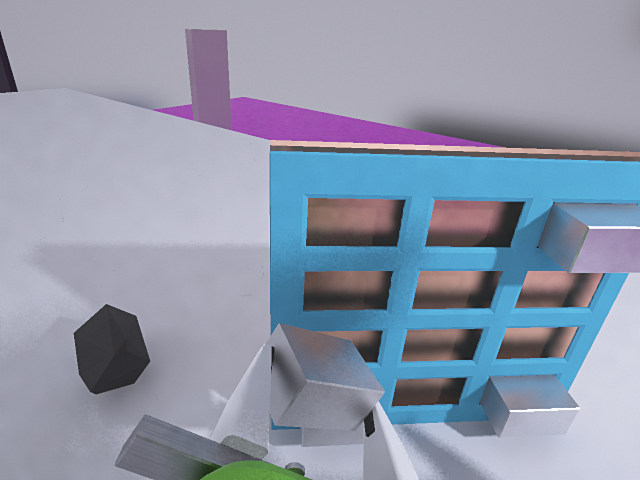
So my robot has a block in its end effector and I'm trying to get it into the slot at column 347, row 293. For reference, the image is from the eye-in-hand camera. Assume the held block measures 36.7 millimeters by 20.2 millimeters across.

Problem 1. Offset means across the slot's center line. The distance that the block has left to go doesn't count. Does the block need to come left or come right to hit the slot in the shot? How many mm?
Right, 21.7 mm
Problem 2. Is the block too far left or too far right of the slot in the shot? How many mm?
Left, 21.7 mm
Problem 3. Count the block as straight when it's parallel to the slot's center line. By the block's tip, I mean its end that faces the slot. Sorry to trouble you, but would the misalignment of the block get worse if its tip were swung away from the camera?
No
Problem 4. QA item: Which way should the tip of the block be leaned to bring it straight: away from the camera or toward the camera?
The tip should be leaned 4° away from the camera.
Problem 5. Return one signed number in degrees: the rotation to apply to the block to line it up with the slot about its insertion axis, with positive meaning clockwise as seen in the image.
-31
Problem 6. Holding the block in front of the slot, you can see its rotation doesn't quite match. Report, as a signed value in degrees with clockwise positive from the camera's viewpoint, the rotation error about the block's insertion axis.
+31 degrees
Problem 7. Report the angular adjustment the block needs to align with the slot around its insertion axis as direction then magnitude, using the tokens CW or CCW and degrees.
CCW 31
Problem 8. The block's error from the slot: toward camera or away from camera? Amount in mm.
Away from camera, 9.5 mm.
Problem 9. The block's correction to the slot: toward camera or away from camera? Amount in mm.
Toward camera, 9.5 mm.
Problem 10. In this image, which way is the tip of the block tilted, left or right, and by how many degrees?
Left, 17 degrees
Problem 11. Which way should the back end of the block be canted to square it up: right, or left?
It should be canted left.
